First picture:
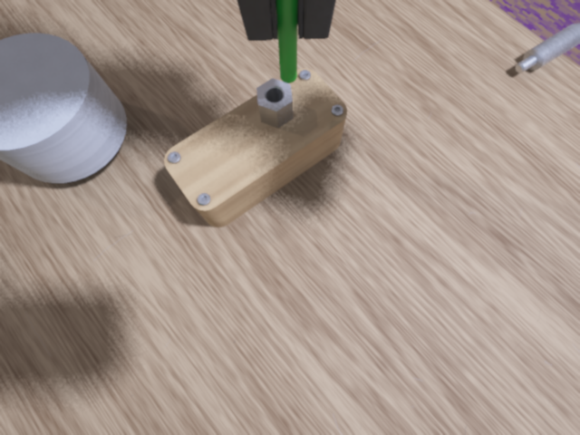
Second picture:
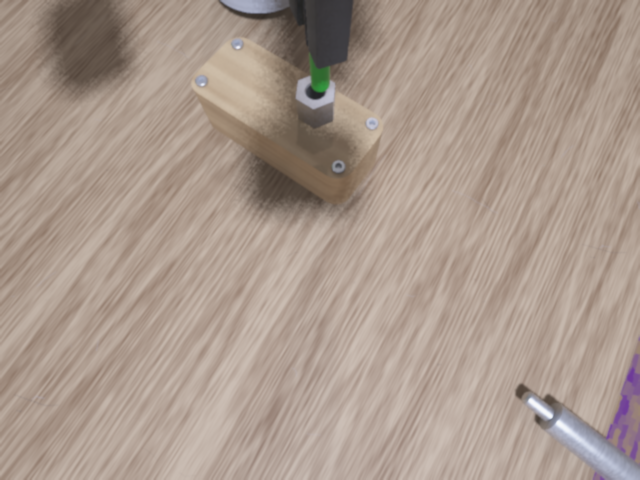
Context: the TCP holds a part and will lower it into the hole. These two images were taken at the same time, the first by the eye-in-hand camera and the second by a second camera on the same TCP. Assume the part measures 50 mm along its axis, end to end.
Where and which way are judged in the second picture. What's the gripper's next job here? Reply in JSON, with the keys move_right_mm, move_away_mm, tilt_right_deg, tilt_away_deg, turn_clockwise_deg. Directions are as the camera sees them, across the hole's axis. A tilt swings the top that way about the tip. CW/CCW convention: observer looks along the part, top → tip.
{"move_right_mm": -1.9, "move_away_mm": 5.9, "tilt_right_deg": 0, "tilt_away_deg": 1, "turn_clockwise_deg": 0}
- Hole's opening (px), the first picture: (274, 94)
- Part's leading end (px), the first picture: (288, 76)
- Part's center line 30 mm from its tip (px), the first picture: (287, 10)
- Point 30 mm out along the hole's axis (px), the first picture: (268, 38)
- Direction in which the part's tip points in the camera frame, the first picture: [-0.01, 0.30, 0.95]
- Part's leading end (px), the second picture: (320, 84)
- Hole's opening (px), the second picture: (315, 90)
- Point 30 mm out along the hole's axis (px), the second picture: (312, 26)
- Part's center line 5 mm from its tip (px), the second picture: (320, 74)
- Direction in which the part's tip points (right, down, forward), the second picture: [0.00, 0.30, 0.96]
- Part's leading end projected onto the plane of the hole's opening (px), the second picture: (321, 103)
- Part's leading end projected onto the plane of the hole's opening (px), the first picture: (289, 93)
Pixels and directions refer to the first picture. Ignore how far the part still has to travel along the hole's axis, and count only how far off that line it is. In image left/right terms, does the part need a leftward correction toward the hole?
Yes
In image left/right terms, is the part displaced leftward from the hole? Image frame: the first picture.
No
